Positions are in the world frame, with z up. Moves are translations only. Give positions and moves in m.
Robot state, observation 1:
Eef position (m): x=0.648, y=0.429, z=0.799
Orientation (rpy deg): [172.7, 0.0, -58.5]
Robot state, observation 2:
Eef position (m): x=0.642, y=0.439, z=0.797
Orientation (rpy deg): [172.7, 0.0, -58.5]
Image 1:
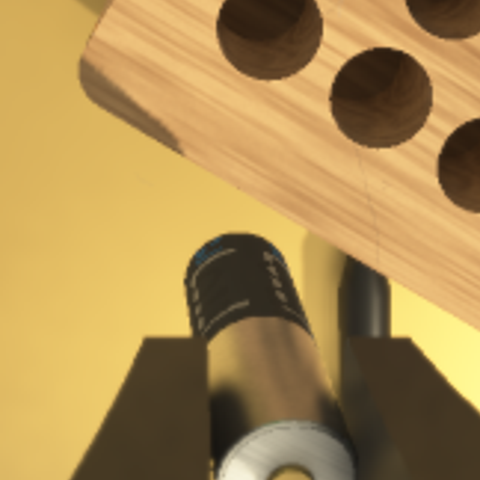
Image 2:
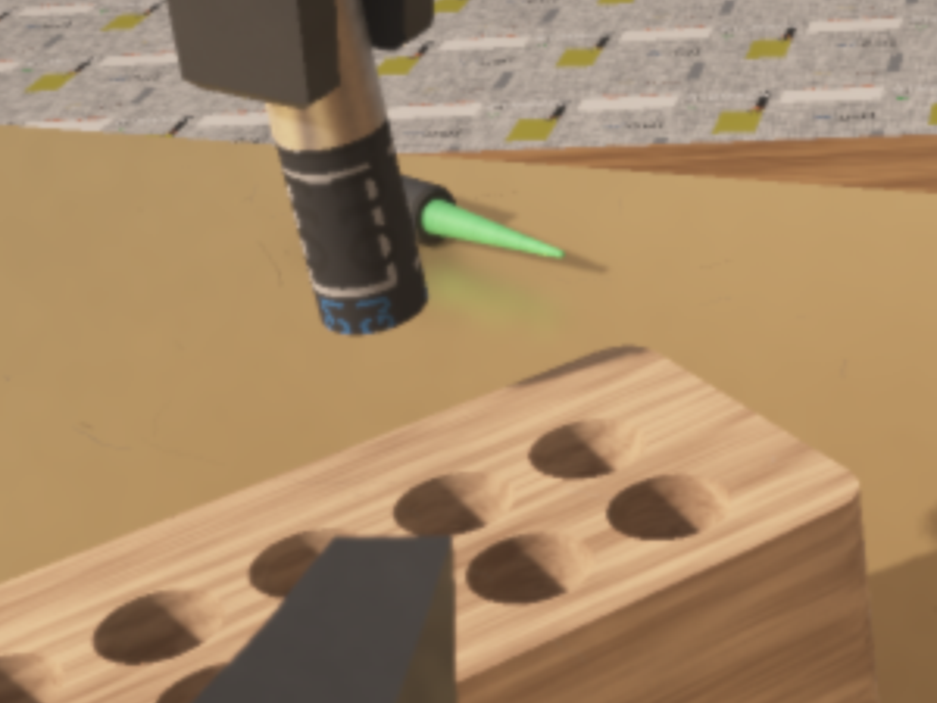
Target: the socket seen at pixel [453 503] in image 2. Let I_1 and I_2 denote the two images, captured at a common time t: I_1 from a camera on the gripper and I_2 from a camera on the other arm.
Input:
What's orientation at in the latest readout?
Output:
[172.7, 0.0, -58.5]
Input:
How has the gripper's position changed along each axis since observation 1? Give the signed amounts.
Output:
x=-0.006, y=0.010, z=-0.002
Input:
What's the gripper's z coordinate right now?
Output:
0.797
